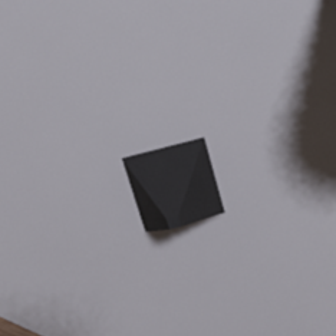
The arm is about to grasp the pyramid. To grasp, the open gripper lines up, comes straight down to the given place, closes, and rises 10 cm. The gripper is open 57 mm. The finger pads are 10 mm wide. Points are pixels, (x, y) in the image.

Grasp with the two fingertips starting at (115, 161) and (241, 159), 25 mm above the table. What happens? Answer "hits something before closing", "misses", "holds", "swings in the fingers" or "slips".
misses
